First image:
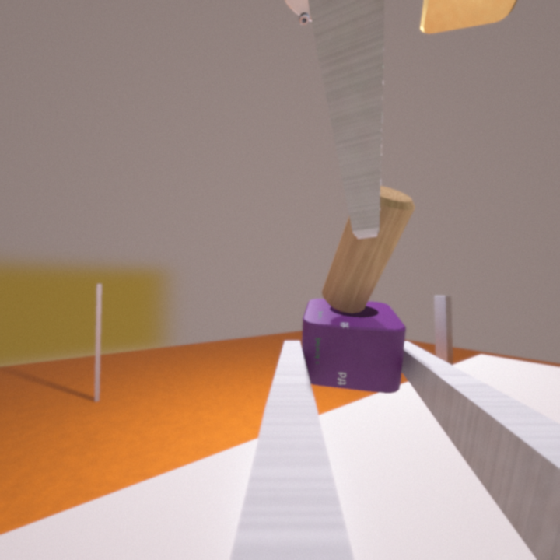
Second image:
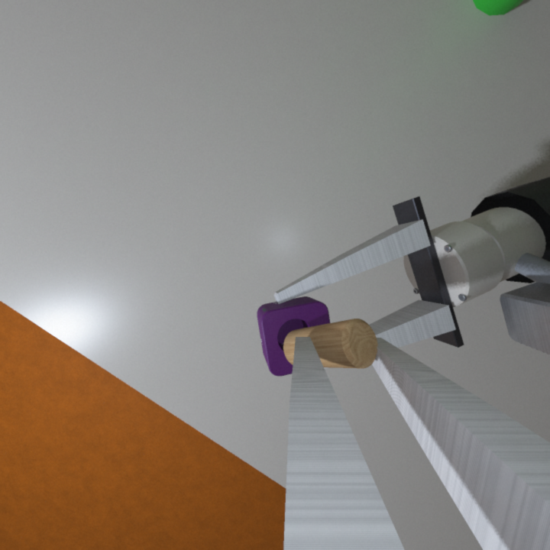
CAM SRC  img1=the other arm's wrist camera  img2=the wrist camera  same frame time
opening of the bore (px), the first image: (353, 310)
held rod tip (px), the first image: (342, 300)
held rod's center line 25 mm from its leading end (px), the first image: (362, 254)
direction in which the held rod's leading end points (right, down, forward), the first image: [-0.19, 0.80, 0.57]
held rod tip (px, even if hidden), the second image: (297, 347)
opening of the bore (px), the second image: (295, 336)
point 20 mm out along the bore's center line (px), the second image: (305, 347)
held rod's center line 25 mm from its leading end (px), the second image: (324, 345)
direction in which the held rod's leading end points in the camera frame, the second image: [-0.48, 0.28, 0.83]
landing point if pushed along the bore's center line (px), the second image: (295, 345)
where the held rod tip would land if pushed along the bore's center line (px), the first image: (341, 308)
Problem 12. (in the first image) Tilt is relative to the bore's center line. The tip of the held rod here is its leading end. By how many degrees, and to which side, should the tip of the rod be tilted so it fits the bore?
16° to the right
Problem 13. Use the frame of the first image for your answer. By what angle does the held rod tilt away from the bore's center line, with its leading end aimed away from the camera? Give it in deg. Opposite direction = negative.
22
